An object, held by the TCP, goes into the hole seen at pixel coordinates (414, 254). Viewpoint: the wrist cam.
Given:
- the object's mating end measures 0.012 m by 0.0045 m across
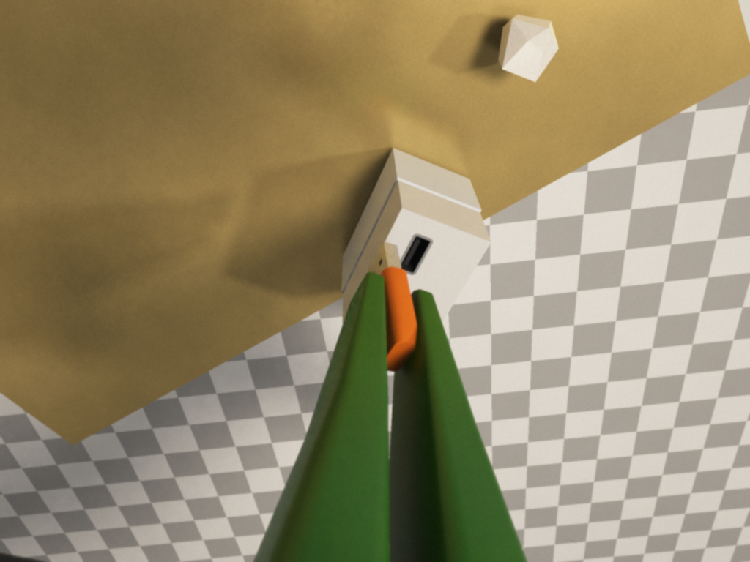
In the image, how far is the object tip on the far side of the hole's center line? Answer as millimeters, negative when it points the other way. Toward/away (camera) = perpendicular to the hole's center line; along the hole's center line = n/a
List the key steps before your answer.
Tip at (382, 257), hole at (414, 254)
Gap along the axis ≈ 7.2 mm
Pushed straight in, it lands at (381, 245)
Its miss has a component of 13.1 px closer to the camera
Scale that way ≈ 2.81 px/mm
Offset = 13.1 / 2.81 = 4.7 mm
Answer: -4.7

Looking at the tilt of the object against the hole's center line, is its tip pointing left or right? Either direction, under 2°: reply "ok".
Left

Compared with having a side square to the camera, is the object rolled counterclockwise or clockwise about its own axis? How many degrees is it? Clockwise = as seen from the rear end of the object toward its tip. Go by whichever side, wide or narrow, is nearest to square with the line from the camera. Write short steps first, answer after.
Across its tip, its midline runs from (375, 255) to (388, 259)
Square to the camera, that would run from (374, 258) to (389, 256)
So it's rolled about 31° clockwise
Answer: Clockwise, 31°

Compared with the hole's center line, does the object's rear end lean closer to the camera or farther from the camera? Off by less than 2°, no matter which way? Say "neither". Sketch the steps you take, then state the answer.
If it were straight, the object would be seen about 31° from end-on
It's seen about 41° from end-on
Its rear end leans 41 - 31 = 10° farther from the camera, so its tip points closer to the camera
Answer: Farther

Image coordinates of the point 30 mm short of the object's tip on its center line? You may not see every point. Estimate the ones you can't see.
(394, 333)

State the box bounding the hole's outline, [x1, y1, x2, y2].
[398, 235, 430, 273]

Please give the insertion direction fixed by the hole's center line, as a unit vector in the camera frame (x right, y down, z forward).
[-0.03, -0.55, 0.83]

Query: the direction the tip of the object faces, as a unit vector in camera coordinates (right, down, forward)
[-0.10, -0.68, 0.72]

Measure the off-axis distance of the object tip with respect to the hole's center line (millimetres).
10.9 mm

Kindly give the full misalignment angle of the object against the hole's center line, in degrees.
11°
